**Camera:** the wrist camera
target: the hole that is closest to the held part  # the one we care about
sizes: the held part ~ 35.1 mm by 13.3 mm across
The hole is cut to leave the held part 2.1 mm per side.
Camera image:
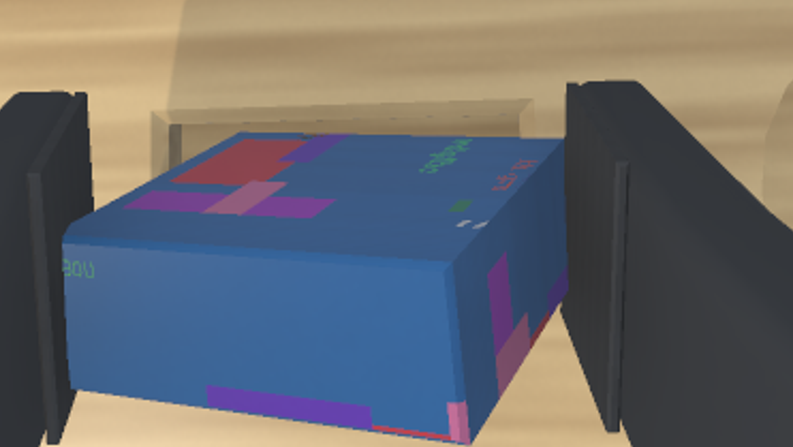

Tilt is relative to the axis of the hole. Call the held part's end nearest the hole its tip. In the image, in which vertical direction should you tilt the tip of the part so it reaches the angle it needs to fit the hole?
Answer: Down

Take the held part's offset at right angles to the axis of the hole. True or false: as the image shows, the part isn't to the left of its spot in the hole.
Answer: True

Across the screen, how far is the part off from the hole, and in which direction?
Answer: 7.2 mm to the right

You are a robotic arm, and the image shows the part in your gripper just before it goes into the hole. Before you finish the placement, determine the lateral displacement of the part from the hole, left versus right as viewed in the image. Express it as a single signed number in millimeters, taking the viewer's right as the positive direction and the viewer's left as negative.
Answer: +7.2 mm

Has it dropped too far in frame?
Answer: No

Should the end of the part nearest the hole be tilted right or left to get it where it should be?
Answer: left

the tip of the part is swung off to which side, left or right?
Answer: right

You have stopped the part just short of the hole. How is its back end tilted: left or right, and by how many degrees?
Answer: Left, 17°
